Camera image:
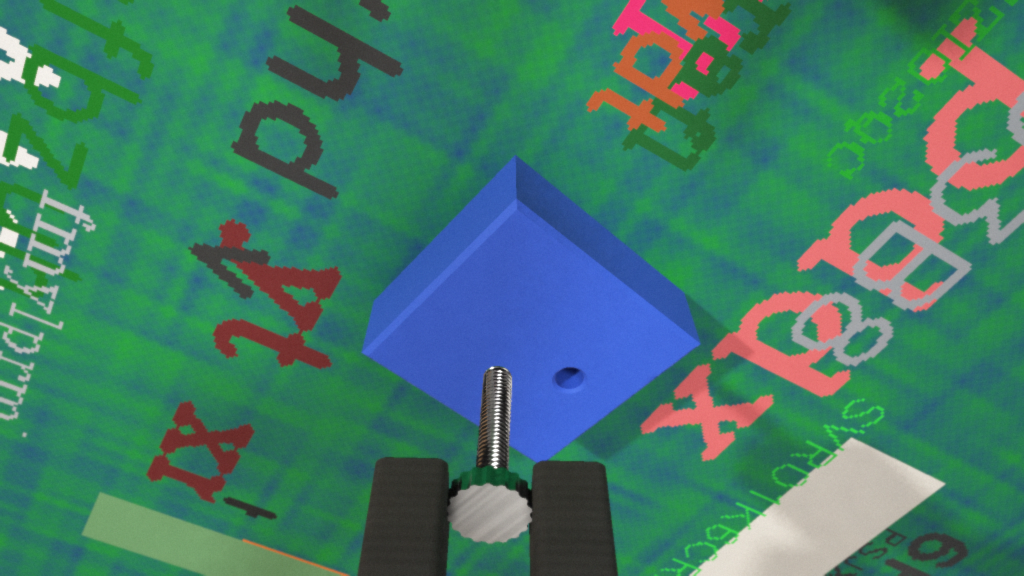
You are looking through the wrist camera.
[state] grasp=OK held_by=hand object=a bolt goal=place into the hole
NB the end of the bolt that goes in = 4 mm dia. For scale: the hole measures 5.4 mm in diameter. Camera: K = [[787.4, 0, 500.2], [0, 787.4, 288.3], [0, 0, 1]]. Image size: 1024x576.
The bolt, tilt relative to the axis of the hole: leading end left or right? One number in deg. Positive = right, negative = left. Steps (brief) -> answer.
Leading end at [497, 376]
20 mm back along its center line: [490, 487]
If it were straight, that would be at [496, 491]
The difference has a component of 4.8 px left
At about 8.69 px/mm, that's 4.8 / 8.69 = 0.6 mm
Its tail end leans asin(0.6 / 20) = 2° that way, so its leading end points right
So: 2
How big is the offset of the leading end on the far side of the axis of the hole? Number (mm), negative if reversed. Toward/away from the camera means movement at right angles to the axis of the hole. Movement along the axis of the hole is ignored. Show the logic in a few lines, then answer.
Leading end at [497, 376], hole at [569, 380]
Gap along the axis ≈ 29.1 mm
Pushed straight in, it lands at [499, 260]
Its miss has a component of 122.4 px towards the camera
Scale that way ≈ 4.53 px/mm
Offset = 122.4 / 4.53 = 27.0 mm
So: -27.0
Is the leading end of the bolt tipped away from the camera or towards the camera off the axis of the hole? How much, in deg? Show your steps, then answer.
If it were straight, the bolt would be seen about 41° from end-on
It's seen about 39° from end-on
Its tail end leans 41 - 39 = 2° towards the camera, so its leading end points away from the camera
So: 2° away
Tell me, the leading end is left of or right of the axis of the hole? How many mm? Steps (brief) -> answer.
Leading end at [497, 376], hole at [569, 380]
Gap along the axis ≈ 29.1 mm
Pushed straight in, it lands at [499, 260]
Its miss has a component of 63.8 px left
Scale that way ≈ 5.69 px/mm
Offset = 63.8 / 5.69 = 11.2 mm
So: 11.2 mm left
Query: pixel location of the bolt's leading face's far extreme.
[498, 387]
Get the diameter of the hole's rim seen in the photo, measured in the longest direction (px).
29
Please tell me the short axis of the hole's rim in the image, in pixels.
22
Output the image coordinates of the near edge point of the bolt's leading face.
[496, 365]
